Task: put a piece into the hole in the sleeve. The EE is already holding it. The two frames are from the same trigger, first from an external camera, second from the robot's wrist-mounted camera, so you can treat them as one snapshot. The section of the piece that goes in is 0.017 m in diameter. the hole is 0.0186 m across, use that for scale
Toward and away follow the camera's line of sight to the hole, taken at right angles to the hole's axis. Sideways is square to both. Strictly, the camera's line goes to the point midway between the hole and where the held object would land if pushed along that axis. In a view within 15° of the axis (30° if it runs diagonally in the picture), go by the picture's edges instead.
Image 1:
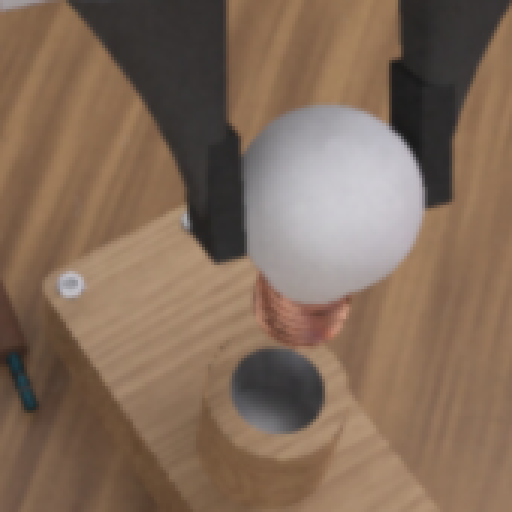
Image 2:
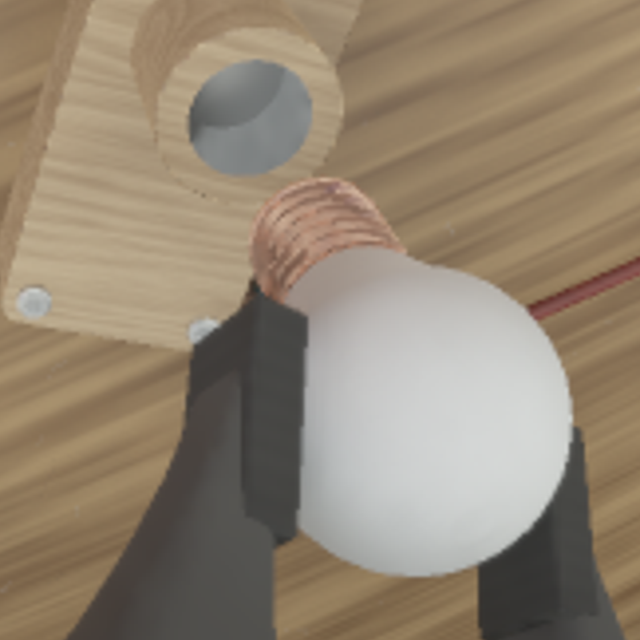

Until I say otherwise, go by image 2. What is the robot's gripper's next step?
It's lined up and straight, so guide it straight in.
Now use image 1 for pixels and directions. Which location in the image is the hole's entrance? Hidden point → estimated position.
(277, 390)
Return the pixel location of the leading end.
(298, 308)
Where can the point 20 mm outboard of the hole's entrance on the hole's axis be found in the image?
(289, 342)
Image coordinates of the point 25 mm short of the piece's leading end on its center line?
(317, 235)
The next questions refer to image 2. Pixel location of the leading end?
(312, 234)
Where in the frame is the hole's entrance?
(250, 119)
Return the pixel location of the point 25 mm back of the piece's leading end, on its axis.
(378, 355)
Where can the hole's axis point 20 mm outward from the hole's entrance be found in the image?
(285, 184)
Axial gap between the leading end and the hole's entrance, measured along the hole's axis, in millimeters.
33 mm
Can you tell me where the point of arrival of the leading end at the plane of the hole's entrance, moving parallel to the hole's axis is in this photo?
(250, 119)
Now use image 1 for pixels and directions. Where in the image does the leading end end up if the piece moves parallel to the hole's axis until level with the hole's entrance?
(277, 390)
